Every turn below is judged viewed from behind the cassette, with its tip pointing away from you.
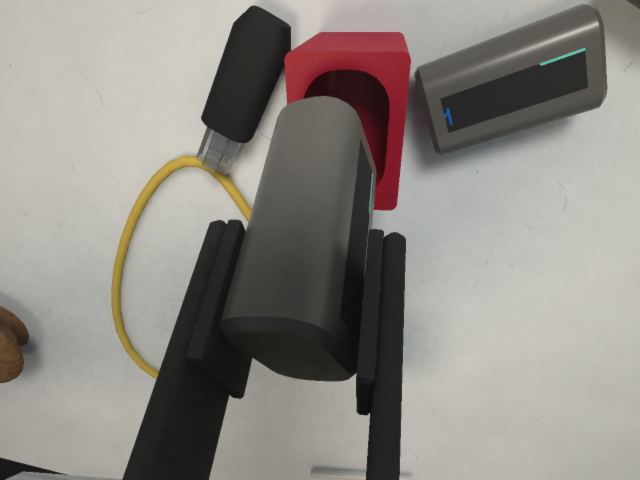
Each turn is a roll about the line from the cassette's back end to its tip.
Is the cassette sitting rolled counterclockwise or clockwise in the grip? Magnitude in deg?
Counterclockwise, 15°
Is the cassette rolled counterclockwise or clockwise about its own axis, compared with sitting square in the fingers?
Counterclockwise
